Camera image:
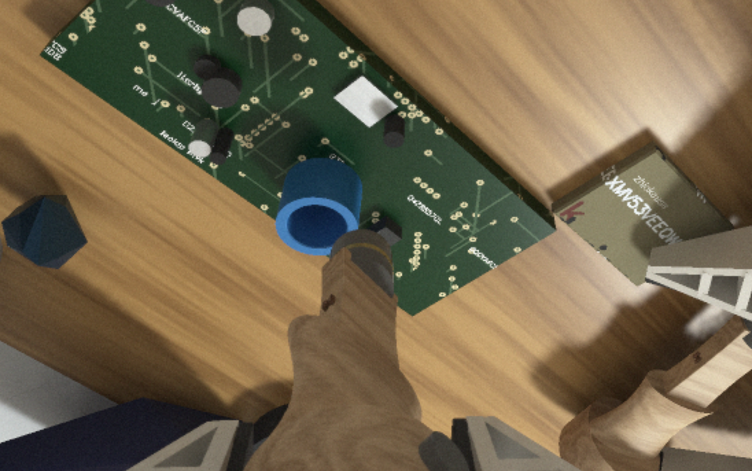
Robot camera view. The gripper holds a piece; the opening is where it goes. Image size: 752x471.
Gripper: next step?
Tilt the piece's back end 24 deg to the far side, pivoting on its tip. Move the piece 10.0 mm left and 6.1 mm to the far side. Then push it straight in.
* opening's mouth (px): [316, 227]
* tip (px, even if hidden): [361, 257]
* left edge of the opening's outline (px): [286, 224]
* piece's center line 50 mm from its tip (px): [355, 401]
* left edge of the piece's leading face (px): [331, 254]
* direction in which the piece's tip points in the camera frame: [-0.12, -0.21, 0.97]
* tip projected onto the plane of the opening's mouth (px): [365, 212]
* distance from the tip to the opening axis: 11.7 mm
